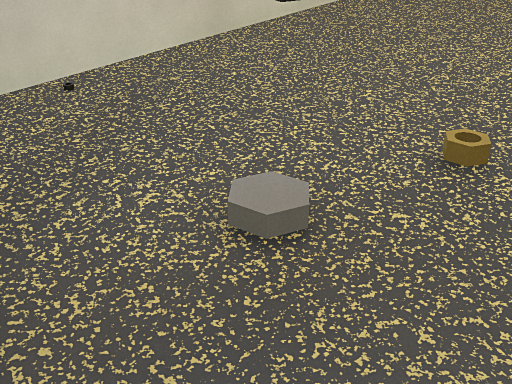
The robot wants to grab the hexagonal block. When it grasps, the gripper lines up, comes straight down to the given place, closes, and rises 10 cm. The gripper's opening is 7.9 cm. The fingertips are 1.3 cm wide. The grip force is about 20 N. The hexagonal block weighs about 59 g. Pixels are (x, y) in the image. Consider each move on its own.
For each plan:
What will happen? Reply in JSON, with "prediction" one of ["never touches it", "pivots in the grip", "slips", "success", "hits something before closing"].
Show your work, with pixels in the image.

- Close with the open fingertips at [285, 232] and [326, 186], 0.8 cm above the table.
Way in: clear.
The fingers overlap it by 1.2 cm from their tips.
They meet a corner or a slope.
That's too steep for friction to hold.
Answer: {"prediction": "slips"}

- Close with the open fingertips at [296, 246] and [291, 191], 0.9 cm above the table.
Way in: a finger hits the hexagonal block at [282, 174].
Answer: {"prediction": "hits something before closing"}

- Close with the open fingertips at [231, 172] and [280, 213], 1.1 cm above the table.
Way in: a finger hits the hexagonal block at [296, 205].
Answer: {"prediction": "hits something before closing"}

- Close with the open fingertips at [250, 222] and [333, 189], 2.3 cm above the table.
Way in: clear.
Between the pads: nothing. They close 0.2 cm short of it.
Answer: {"prediction": "never touches it"}

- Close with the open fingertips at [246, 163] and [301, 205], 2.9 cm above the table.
Way in: clear.
Between the pads: nothing. They close 0.8 cm short of it.
Answer: {"prediction": "never touches it"}
